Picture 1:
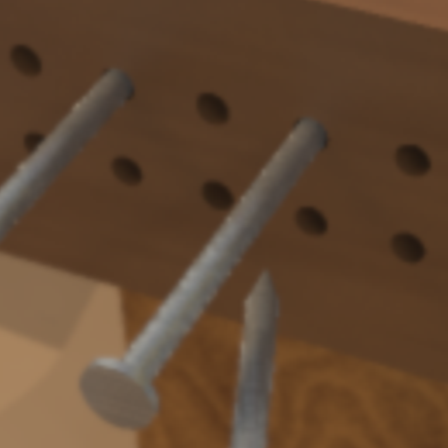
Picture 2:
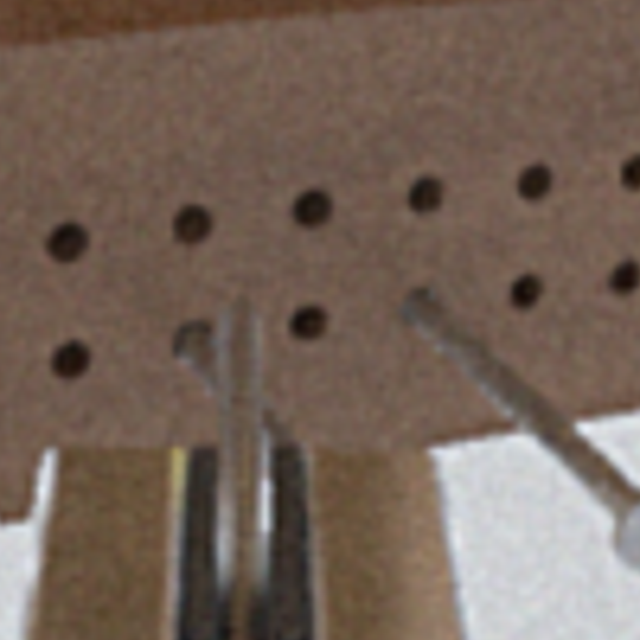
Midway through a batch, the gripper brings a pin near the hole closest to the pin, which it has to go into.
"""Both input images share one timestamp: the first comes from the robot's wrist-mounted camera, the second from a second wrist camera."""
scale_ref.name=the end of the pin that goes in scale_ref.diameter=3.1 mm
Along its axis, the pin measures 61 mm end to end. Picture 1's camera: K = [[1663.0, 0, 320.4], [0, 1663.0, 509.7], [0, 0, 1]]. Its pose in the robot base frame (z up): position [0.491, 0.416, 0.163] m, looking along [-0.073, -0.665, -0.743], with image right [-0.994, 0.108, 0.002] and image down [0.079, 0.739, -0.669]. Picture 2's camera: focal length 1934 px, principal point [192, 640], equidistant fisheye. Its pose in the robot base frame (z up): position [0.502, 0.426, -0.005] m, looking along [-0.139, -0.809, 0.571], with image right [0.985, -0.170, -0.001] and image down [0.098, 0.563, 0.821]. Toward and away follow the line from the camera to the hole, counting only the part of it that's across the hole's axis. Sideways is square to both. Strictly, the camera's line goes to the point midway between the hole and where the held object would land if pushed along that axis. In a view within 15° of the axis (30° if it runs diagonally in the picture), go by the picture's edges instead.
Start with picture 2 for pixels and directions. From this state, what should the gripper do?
Tilt the pin's back end 21° to the right, pivoting on its leading end. Move the pin 2 mm toward the top of the picture. Then guide it straight in.
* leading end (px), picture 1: [266, 272]
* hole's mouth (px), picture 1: [311, 221]
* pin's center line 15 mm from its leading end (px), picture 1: [255, 376]
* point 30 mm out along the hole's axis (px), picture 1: [179, 410]
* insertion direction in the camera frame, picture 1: [0.40, -0.68, 0.61]
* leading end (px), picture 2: [240, 296]
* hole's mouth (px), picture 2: [192, 225]
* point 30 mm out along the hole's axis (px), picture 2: [339, 382]
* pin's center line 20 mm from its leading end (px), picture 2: [240, 421]
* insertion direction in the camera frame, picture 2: [-0.34, -0.54, 0.77]
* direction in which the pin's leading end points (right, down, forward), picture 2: [0.02, -0.58, 0.81]
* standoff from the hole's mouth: 11 mm
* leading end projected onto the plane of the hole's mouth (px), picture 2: [192, 244]
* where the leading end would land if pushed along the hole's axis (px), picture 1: [311, 208]
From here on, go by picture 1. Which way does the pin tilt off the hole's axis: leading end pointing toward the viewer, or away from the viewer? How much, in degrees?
11° away
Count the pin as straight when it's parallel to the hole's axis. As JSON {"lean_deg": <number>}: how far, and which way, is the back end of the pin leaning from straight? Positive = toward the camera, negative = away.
{"lean_deg": 11}
